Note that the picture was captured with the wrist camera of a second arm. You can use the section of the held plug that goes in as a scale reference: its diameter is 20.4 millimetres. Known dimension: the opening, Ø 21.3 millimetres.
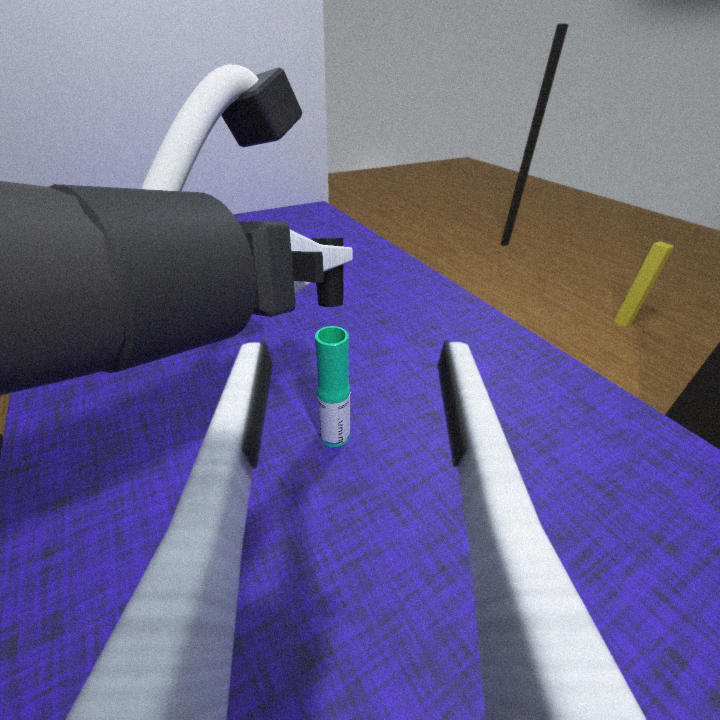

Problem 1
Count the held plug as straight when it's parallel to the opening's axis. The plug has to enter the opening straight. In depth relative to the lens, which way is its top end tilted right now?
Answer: Away from the lens
